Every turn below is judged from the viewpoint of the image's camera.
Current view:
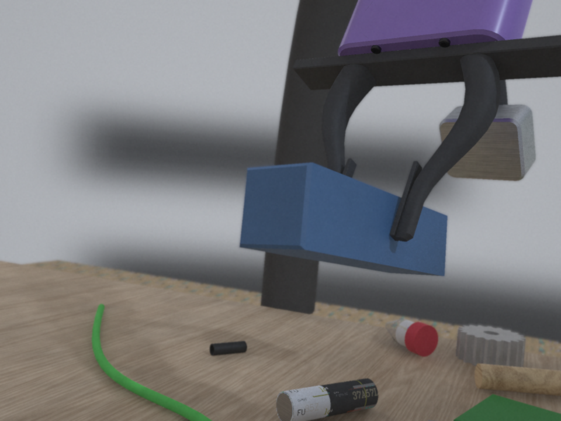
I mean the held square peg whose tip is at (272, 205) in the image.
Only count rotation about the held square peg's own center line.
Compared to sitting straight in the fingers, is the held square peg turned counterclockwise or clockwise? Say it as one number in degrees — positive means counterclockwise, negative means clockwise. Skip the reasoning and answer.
6
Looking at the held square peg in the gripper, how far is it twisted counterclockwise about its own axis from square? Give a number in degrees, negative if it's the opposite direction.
6
